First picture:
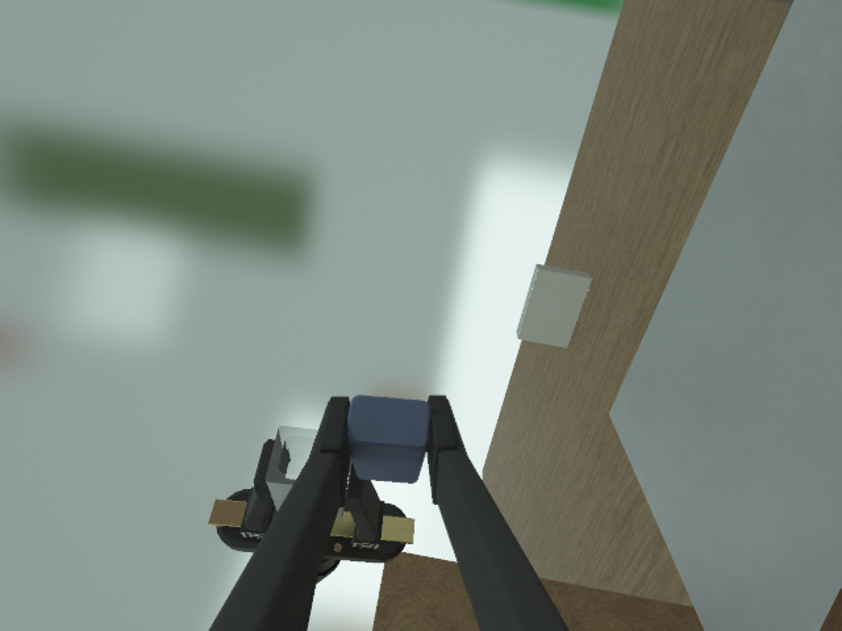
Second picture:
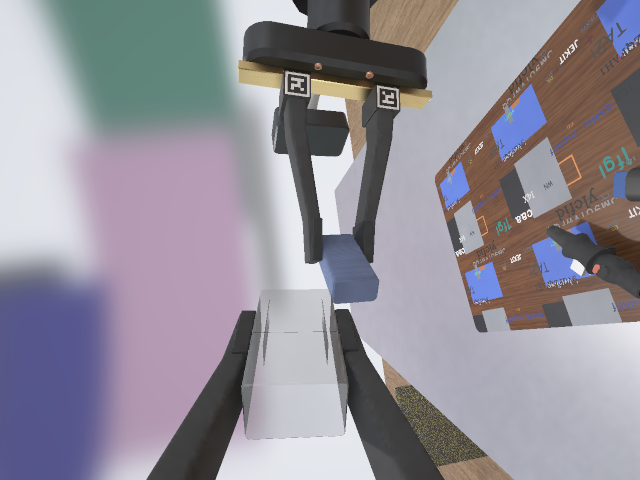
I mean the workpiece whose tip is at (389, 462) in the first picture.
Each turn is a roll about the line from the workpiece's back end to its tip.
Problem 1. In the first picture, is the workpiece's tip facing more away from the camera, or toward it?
away
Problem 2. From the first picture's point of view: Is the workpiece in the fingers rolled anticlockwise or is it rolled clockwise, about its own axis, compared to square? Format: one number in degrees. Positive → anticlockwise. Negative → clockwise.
-6
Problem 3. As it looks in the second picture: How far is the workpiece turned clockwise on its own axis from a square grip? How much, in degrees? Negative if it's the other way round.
-6
